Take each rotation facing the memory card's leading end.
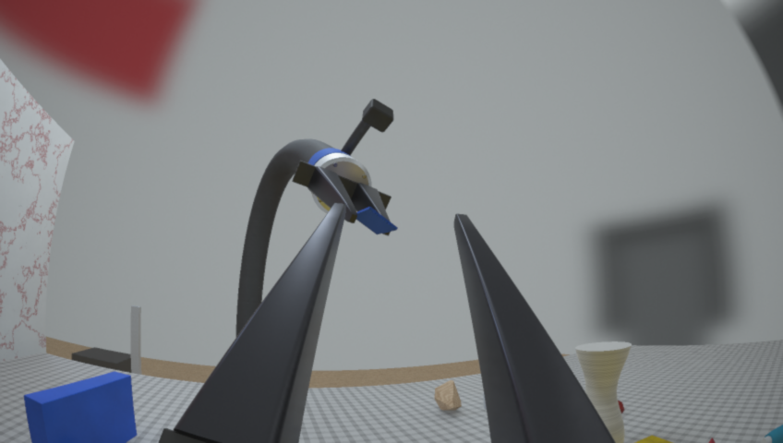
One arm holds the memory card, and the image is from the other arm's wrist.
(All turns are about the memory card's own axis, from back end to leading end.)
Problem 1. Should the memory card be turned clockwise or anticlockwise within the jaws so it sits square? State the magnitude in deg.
Anticlockwise, 17 degrees
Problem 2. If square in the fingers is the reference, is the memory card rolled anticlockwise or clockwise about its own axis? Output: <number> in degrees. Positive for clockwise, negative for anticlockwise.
17
